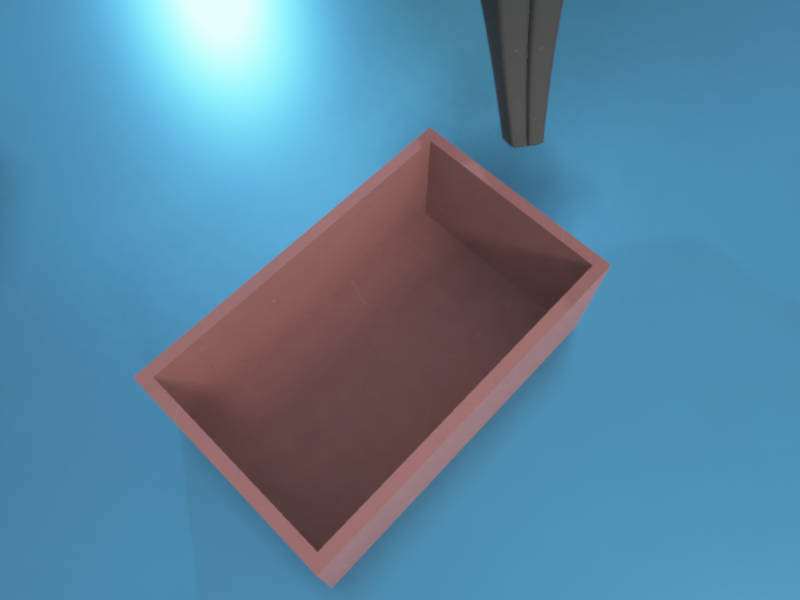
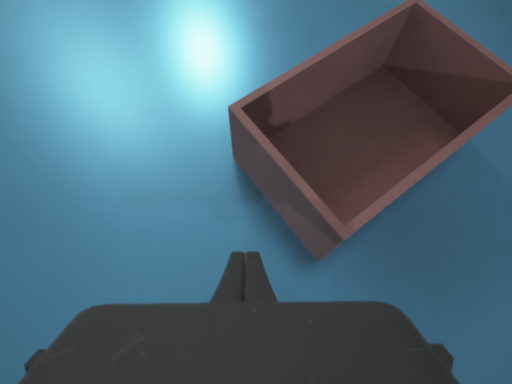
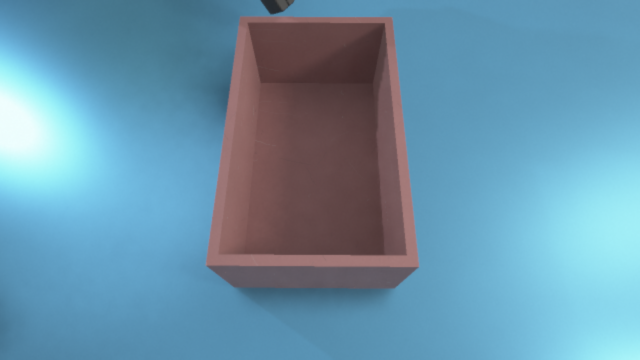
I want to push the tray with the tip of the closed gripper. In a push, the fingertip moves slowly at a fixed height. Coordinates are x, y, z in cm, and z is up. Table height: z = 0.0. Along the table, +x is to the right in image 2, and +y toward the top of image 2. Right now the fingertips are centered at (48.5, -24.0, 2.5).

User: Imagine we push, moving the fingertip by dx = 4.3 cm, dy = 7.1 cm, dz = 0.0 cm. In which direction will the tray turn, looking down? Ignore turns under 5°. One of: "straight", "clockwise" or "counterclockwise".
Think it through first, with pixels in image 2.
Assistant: The push goes from (245, 265) to (329, 127).
In image 2, it goes mostly up.
The center of mass is at (364, 131). Projected to the push's height, it's at (368, 124).
The push's line passes left of the center of mass.
Pushing up, left of the center of mass, turns it clockwise.
Answer: clockwise

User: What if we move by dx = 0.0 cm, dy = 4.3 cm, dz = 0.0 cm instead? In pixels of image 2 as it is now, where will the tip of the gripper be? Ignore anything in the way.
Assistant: (246, 174)

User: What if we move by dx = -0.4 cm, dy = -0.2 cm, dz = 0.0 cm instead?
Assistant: (236, 270)

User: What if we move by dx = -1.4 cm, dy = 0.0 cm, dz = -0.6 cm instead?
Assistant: (213, 267)

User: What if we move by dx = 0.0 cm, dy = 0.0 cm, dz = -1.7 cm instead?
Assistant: (245, 270)

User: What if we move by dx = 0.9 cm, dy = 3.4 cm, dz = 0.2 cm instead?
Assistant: (265, 191)

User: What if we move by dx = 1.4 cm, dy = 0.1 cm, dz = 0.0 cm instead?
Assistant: (276, 261)
